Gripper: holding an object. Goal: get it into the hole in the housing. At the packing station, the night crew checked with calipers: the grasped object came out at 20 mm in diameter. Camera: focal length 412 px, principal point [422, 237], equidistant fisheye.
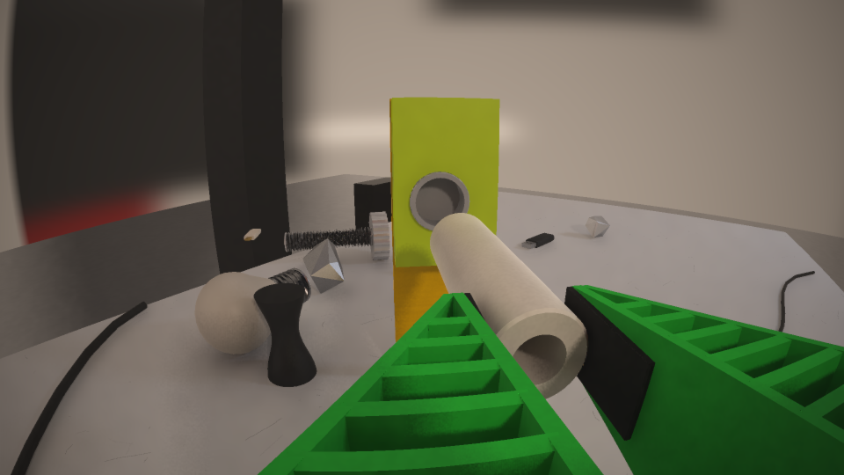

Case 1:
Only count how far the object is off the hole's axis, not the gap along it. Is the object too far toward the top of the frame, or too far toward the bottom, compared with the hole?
Too far toward the bottom
